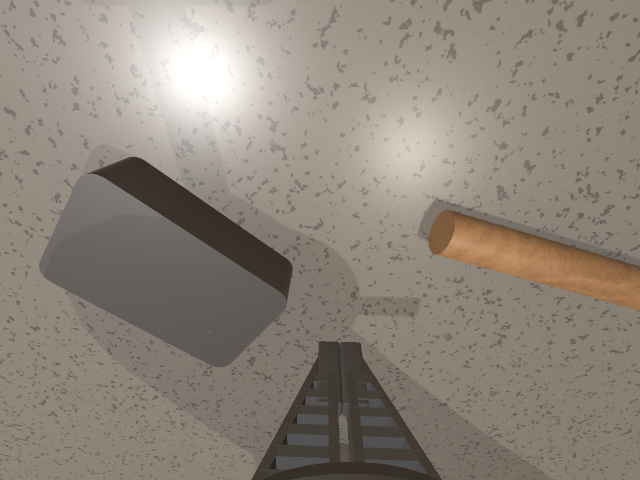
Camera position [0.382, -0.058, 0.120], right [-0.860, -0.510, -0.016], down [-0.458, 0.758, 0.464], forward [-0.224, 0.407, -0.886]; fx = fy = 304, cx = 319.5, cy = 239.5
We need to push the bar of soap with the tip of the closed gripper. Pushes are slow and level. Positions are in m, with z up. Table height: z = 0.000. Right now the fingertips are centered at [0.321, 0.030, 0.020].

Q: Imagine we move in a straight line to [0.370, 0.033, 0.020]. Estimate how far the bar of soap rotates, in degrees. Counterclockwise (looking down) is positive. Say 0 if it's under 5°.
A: 0

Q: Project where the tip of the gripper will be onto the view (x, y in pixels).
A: [237, 307]

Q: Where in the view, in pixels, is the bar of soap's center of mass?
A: [179, 269]
